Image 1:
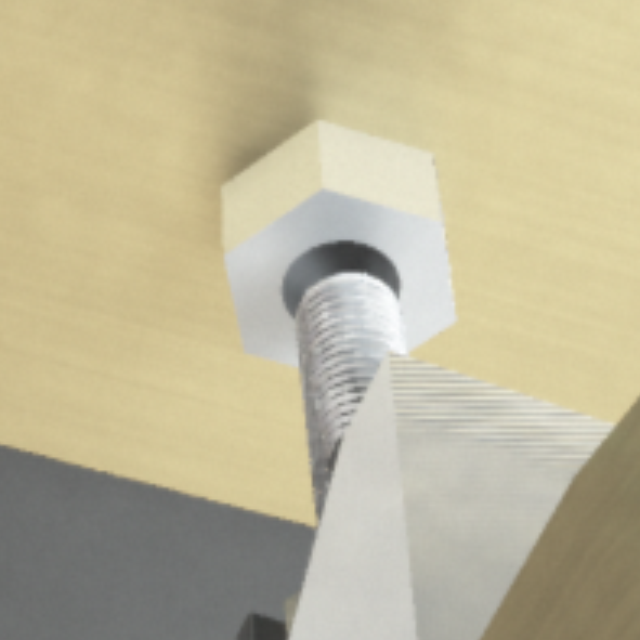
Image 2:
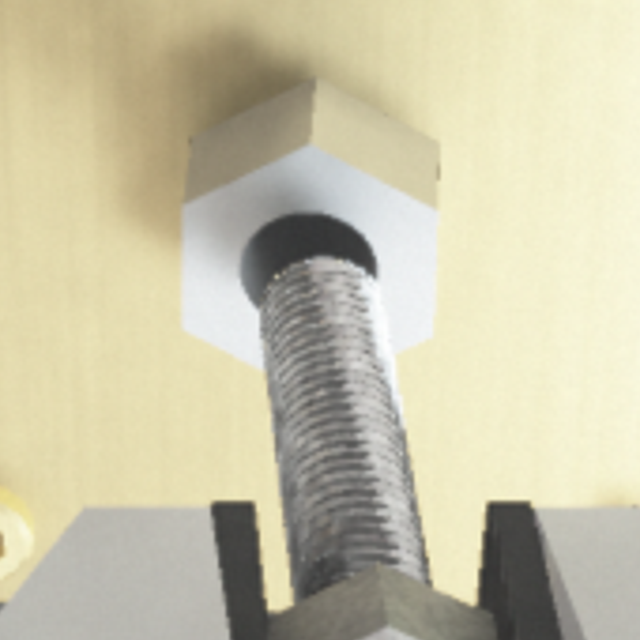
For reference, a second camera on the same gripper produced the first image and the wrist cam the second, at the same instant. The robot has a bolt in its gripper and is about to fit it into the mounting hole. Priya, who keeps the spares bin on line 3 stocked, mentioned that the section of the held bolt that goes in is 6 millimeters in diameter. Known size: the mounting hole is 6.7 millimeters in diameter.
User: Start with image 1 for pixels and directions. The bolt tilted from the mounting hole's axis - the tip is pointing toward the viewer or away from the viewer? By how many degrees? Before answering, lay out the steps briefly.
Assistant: If it were straight, the bolt would be seen about 38° from end-on
It's seen about 31° from end-on
Its tail end leans 38 - 31 = 7° toward the viewer, so its tip points away from the viewer
So: Away, 7 degrees
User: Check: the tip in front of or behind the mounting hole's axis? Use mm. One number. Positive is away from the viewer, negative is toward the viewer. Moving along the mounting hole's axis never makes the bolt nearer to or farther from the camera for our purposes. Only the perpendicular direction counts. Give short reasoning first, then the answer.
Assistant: Image 1: tip at (347, 316), mounting hole at (341, 288)
Image 2: tip at (320, 309), mounting hole at (308, 271)
Let g be the gap along the axis, d the offset away from image 1's camera, and s the offset to the right in image 1
s ≈ 0.2 mm
In image 1 it looks 1.6 mm out along the axis: 0.61 g + 0.79 d = 1.6
In image 2 it looks 0.7 mm across the axis (right is positive): -0.88 d + 0.48 s = 0.7
Solving: g = 3.5 mm, d = -0.7 mm
So: -0.7
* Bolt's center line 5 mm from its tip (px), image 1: (354, 364)
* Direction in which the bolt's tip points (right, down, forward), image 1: [0.00, -0.59, 0.81]
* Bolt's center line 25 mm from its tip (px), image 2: (366, 619)
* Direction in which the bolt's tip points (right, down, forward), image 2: [0.00, -0.59, 0.81]
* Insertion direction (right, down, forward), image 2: [0.12, -0.61, 0.79]
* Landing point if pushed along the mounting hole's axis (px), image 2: (323, 271)
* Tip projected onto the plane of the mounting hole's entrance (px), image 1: (344, 279)
